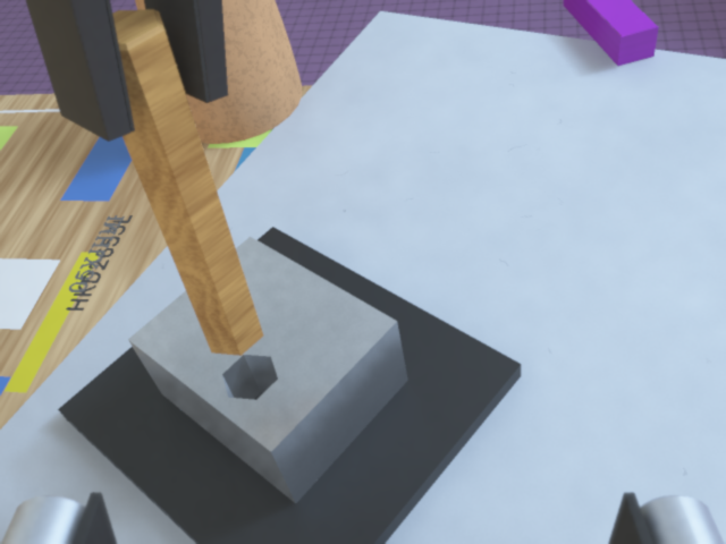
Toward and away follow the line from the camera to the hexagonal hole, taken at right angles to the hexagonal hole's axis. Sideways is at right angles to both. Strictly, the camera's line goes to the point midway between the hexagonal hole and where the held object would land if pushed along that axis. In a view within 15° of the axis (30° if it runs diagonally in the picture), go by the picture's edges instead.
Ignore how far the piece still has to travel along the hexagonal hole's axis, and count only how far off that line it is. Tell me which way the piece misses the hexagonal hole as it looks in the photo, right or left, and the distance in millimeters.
Right, 1.3 millimeters
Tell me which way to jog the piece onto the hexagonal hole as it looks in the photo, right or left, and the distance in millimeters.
Left, 1.3 millimeters
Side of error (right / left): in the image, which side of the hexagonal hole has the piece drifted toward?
Right
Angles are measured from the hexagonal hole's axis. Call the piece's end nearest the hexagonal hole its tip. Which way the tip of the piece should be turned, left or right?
It should be turned to the right.
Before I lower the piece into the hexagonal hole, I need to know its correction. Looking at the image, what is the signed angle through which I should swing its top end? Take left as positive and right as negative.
3°
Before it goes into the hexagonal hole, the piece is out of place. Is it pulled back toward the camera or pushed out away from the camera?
Pulled back
